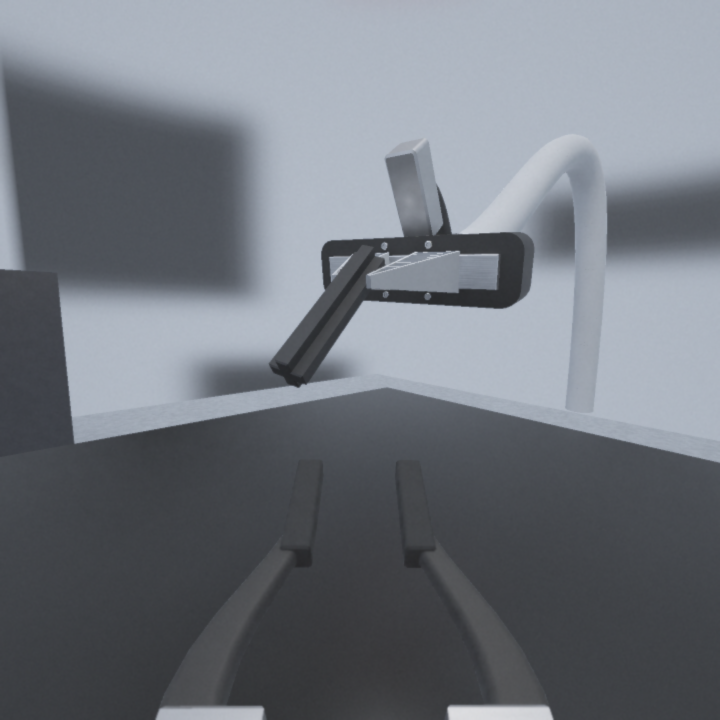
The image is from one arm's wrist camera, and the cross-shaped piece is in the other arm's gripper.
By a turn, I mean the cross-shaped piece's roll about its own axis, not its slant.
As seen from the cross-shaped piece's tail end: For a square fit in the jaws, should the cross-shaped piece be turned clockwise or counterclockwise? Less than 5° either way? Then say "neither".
clockwise
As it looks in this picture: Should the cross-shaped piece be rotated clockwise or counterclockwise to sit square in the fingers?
counterclockwise
